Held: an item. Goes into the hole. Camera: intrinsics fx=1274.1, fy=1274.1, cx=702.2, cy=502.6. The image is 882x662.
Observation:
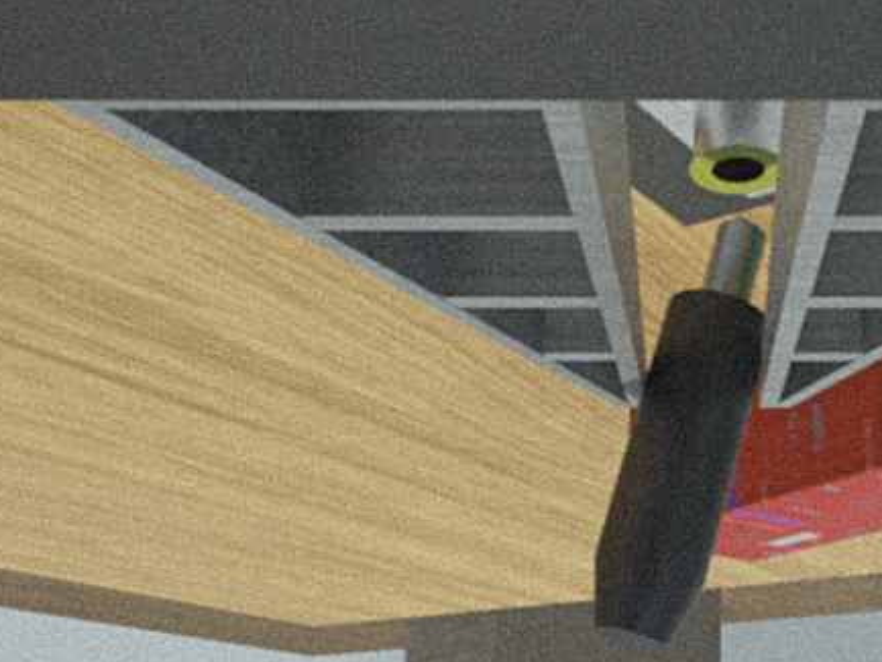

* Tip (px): (744,227)
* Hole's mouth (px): (738,170)
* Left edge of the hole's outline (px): (711,170)
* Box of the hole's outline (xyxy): [711, 156, 765, 183]
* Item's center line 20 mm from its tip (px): (698,393)
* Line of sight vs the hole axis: 61°
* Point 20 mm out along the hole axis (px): (739,341)
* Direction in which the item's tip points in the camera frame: [0.25, -0.92, 0.31]
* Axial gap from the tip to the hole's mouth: 7.2 mm
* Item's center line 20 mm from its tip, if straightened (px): (746,404)
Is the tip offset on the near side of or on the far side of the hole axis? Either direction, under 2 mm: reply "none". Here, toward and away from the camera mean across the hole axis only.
none
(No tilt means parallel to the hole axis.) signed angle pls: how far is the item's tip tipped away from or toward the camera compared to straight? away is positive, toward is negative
+5°
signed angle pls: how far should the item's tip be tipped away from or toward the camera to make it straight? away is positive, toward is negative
-5°
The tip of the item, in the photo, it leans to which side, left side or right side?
right
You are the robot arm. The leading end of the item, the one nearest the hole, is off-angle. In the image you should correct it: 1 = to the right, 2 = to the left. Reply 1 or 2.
2
